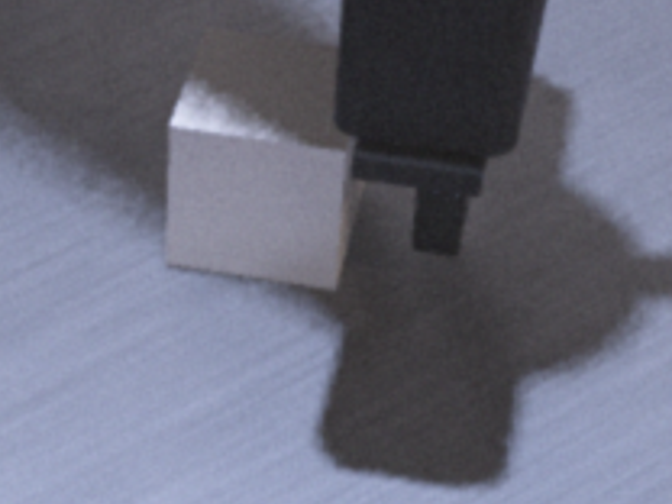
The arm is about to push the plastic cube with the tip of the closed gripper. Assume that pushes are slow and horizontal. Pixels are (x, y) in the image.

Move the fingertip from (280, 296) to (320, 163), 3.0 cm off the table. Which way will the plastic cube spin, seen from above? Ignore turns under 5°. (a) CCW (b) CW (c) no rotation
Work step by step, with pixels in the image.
In the image, it goes mostly up.
The center of mass is at (270, 157). Projected to the push's height, it's at (272, 114).
The push's line passes right of the center of mass.
Pushing up, right of the center of mass, turns it counterclockwise.
Answer: a
